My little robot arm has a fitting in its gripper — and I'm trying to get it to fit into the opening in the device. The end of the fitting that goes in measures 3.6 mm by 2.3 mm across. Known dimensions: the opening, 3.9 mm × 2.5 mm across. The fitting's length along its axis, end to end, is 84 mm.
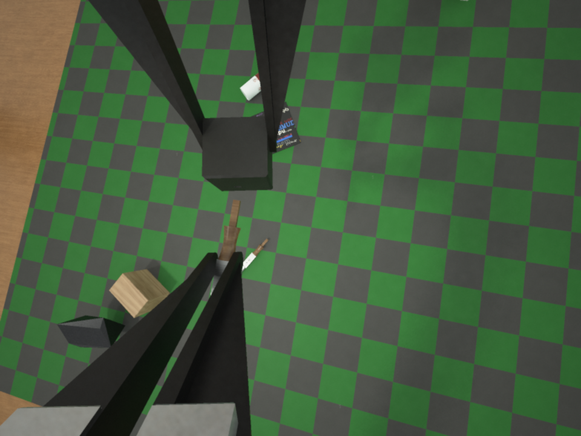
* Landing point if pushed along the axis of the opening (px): (237, 185)
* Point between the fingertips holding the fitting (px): (227, 257)
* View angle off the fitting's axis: 82.0°
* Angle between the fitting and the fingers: 65.1°
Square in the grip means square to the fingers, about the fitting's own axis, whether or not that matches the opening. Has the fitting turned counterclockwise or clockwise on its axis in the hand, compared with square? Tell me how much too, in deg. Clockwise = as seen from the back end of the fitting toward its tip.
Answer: Can't tell exactly from this view: somewhere between 11.0° clockwise and 56.0° counterclockwise. I'd look again from closer, or from another side.
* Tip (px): (237, 200)
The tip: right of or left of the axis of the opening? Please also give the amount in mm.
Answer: 0 mm
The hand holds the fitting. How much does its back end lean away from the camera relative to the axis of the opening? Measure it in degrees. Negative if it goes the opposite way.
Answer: 3.0
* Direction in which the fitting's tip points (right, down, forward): [0.14, -0.98, 0.10]
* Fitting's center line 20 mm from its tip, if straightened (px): (237, 237)
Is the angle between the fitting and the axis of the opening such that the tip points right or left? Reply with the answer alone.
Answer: Right
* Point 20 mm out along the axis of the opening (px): (237, 222)
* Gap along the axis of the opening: 8 mm
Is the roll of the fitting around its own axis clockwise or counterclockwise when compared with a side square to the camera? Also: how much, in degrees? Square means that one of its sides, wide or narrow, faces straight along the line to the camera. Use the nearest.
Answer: Hard to tell from this view: probably between 19.0° clockwise and 48.0° counterclockwise. A closer look or another angle would help.
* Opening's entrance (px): (237, 186)
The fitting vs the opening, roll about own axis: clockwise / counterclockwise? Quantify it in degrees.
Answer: Can't tell exactly from this view: probably between 28.0° clockwise and 39.0° counterclockwise. A closer look or another angle would help.
